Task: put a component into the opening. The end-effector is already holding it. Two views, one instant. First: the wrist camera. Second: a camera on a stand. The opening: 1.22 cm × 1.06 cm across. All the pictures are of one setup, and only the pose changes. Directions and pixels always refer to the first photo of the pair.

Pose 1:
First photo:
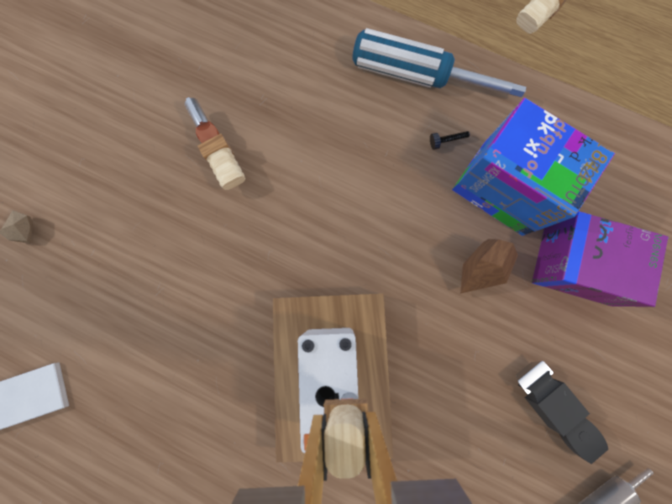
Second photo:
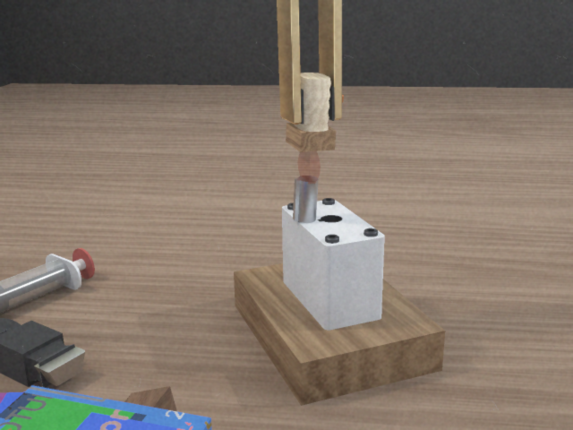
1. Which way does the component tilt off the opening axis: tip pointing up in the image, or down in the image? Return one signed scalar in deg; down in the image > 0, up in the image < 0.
2
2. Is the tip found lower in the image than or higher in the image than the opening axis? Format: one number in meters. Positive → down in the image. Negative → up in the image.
0.0026
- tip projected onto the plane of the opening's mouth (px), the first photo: [349, 401]

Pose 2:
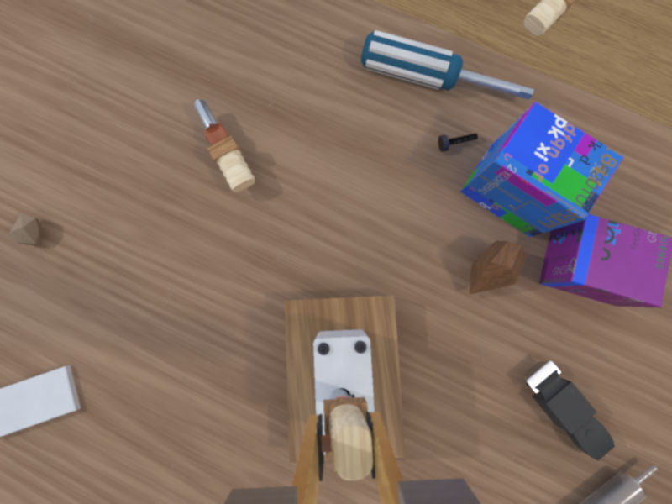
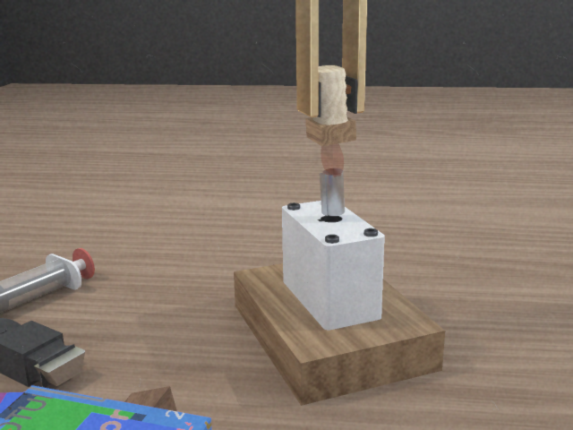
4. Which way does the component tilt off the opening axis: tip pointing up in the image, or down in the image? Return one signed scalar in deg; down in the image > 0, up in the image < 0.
1
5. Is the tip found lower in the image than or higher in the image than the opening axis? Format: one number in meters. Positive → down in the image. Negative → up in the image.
-0.0010
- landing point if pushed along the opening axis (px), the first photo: [338, 396]

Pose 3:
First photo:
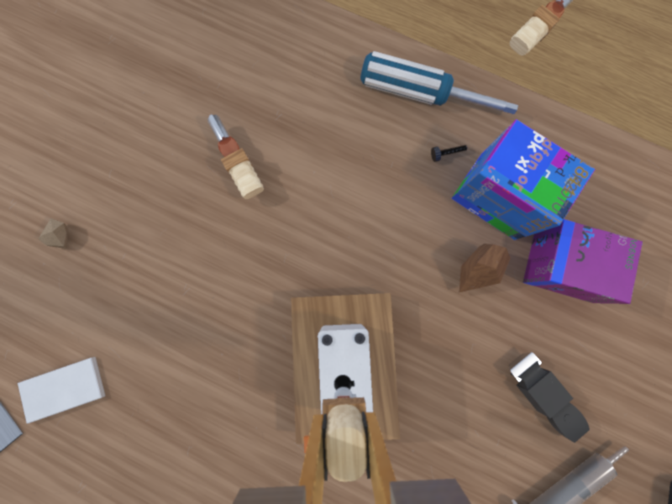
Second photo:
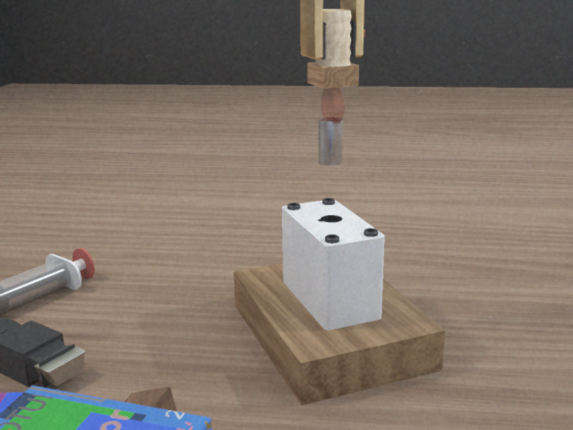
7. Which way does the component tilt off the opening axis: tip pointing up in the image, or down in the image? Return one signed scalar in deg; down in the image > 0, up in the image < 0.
0
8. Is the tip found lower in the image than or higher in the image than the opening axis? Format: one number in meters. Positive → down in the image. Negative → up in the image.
0.0000
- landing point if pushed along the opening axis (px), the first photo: [342, 384]

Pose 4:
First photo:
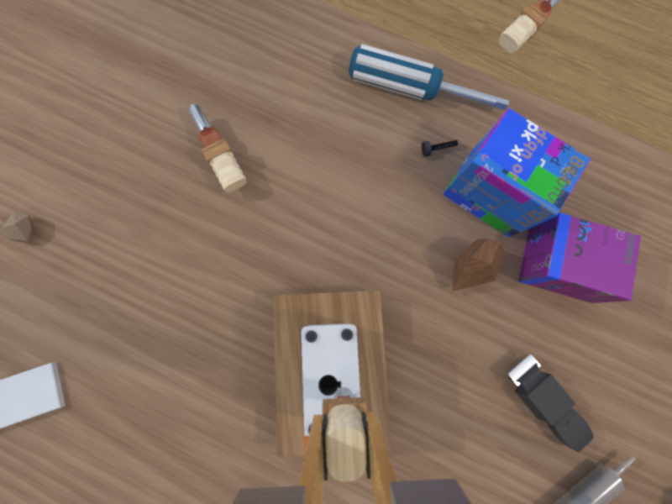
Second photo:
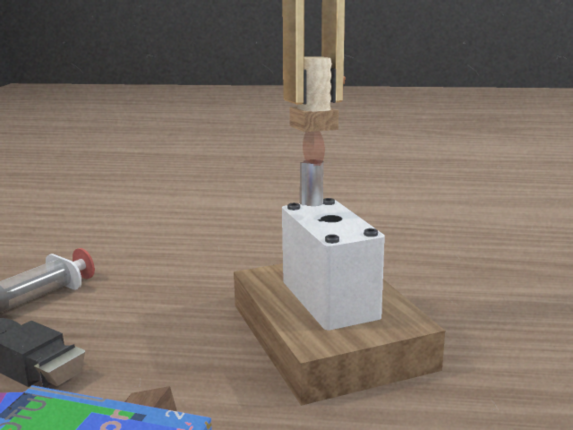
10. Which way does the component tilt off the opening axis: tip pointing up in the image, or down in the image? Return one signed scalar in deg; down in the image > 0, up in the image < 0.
-3
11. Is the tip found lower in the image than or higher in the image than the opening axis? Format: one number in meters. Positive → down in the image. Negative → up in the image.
0.0047
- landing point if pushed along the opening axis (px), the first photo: [343, 394]
